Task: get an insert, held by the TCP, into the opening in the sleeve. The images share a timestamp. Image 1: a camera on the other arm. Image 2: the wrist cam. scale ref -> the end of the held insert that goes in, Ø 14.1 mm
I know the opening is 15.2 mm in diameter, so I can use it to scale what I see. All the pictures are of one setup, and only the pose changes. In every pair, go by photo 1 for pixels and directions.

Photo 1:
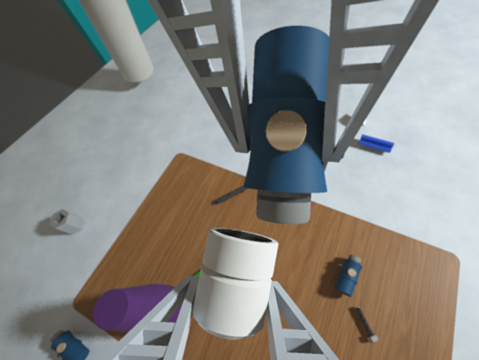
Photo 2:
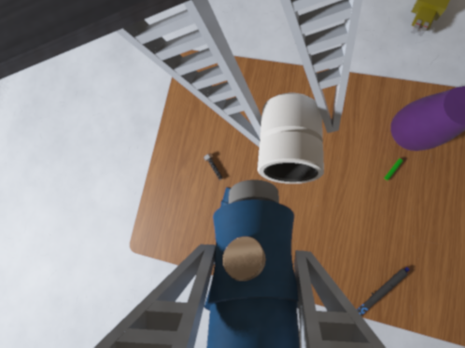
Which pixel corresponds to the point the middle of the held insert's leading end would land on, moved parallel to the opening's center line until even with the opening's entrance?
(277, 244)

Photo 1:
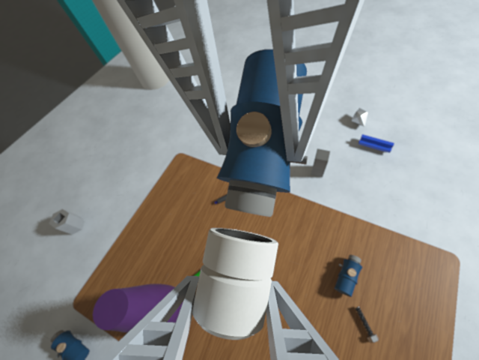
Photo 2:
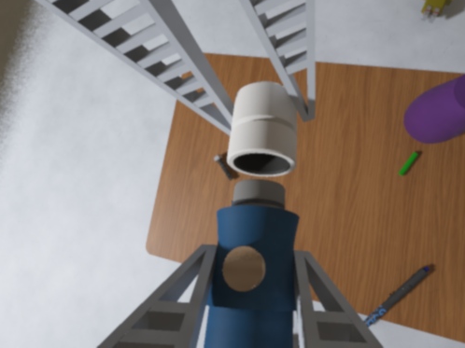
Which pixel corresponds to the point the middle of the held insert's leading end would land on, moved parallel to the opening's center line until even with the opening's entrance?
(243, 235)

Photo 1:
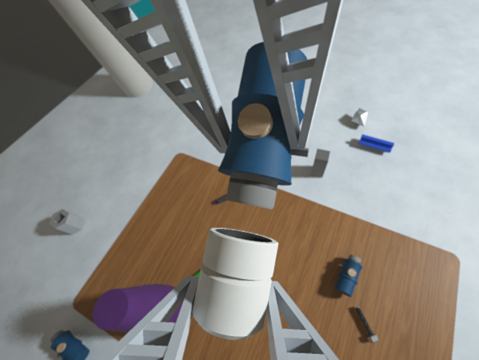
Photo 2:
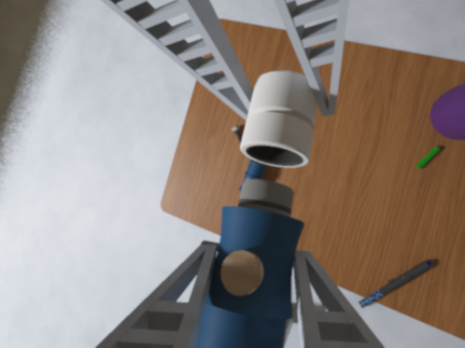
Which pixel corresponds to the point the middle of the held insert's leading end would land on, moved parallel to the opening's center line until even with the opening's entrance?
(243, 235)
